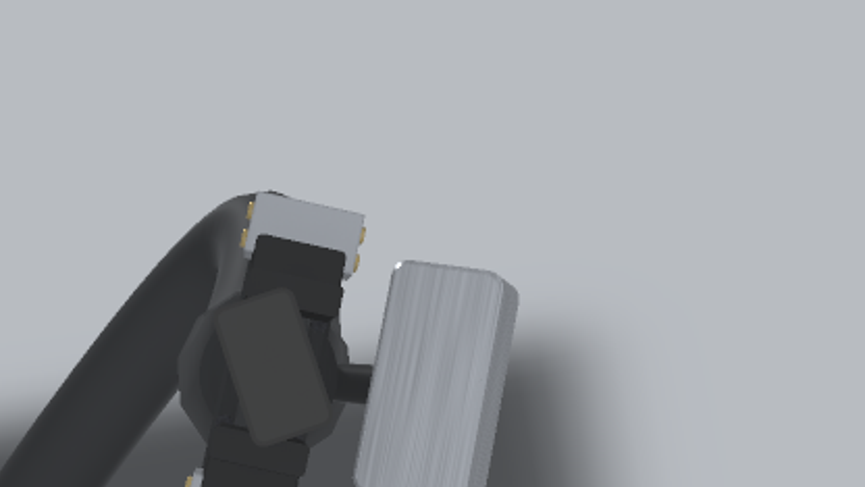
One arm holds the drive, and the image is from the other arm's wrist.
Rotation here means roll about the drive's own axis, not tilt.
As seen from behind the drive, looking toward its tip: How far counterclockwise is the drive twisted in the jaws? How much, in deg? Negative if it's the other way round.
-31

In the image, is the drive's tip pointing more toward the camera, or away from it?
Toward

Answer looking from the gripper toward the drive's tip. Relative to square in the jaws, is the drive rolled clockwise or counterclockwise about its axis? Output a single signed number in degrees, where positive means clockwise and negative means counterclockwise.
31

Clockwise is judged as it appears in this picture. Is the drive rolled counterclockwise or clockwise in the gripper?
Counterclockwise
